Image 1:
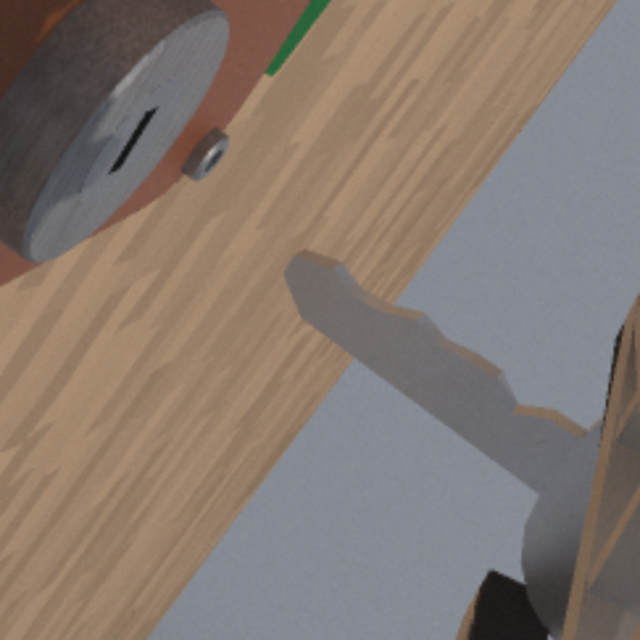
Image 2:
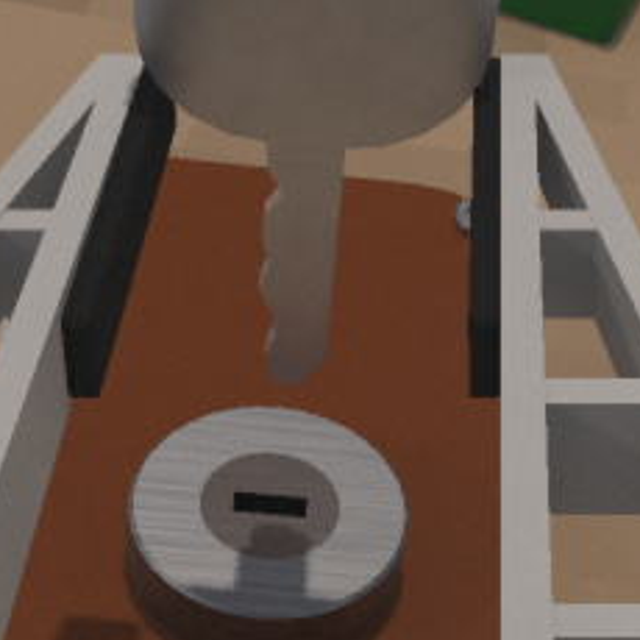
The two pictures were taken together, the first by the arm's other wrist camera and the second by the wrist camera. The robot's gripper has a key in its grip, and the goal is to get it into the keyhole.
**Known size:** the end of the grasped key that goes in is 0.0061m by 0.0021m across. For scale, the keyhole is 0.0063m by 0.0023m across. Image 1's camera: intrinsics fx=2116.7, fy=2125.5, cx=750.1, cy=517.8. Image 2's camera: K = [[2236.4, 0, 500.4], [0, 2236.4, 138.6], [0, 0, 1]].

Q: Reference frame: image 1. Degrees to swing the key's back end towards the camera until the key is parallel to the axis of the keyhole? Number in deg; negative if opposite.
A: -1

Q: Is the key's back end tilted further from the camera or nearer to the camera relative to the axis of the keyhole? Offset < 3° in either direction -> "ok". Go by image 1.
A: ok

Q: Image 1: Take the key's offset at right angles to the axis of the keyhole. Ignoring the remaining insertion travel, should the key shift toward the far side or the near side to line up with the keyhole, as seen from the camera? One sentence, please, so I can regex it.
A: It should shift toward the near side.

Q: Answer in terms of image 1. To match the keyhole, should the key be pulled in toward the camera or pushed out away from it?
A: Pulled in
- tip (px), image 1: (293, 261)
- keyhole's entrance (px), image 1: (132, 140)
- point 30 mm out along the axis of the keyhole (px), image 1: (445, 384)
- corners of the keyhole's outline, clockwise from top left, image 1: (145, 111), (158, 105), (119, 169), (105, 175)
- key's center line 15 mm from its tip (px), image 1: (450, 377)
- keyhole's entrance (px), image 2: (270, 504)
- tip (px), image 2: (286, 375)
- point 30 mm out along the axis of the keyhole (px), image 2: (302, 245)
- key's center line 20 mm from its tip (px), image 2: (301, 192)
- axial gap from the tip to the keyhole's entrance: 15.0 mm
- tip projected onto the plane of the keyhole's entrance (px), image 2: (270, 498)
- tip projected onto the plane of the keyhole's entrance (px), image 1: (136, 138)

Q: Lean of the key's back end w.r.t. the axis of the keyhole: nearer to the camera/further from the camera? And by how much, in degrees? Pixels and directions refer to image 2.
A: 1° nearer
